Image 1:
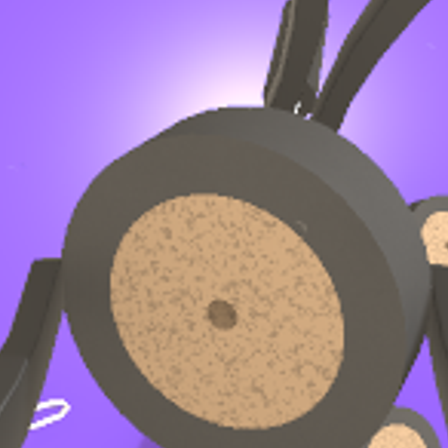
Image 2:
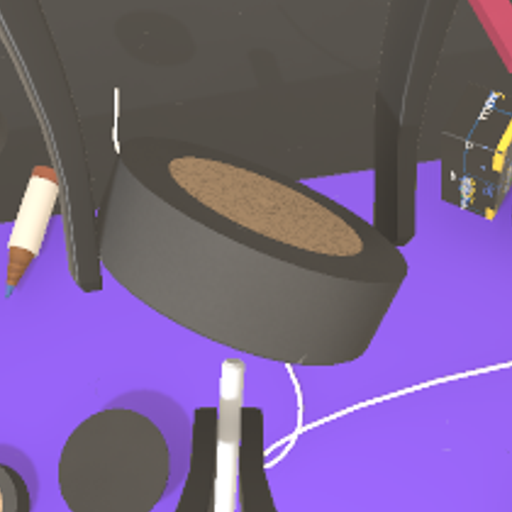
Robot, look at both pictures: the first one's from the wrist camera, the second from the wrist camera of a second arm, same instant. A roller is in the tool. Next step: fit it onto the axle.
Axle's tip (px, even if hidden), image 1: (267, 214)
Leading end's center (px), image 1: (264, 269)
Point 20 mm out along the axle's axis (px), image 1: (253, 285)
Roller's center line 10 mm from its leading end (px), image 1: (239, 296)
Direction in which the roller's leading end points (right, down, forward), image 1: [0.37, -0.28, 0.89]
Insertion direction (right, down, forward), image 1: [0.10, -0.47, 0.87]
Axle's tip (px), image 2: (233, 360)
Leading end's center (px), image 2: (232, 283)
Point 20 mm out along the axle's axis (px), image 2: (240, 260)
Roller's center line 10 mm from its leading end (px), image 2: (253, 235)
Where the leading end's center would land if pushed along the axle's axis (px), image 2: (227, 361)
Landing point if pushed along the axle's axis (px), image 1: (274, 215)
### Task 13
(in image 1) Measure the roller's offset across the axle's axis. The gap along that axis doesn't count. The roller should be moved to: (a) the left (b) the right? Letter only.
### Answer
a
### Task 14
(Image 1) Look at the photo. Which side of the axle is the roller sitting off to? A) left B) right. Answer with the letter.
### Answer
B
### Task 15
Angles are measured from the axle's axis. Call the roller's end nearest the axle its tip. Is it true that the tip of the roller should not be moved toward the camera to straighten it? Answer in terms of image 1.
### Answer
No
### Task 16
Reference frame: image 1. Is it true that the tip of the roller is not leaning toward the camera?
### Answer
Yes
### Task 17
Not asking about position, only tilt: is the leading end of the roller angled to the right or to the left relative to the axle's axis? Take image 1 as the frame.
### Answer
Right
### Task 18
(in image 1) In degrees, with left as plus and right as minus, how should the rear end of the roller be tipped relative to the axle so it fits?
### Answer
-17.3°
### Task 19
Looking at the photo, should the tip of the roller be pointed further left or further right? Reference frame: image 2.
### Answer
It should be pointed further right.
